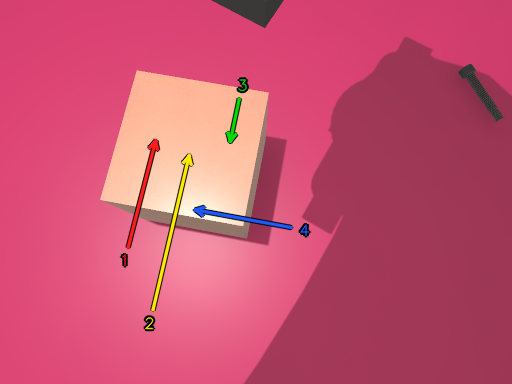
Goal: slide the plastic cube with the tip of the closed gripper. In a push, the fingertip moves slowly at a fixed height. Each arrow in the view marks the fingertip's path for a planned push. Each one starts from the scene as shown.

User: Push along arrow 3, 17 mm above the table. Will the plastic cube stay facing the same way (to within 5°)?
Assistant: No.

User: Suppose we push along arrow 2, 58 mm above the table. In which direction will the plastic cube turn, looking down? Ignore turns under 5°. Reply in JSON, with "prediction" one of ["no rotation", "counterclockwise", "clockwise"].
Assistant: {"prediction": "no rotation"}
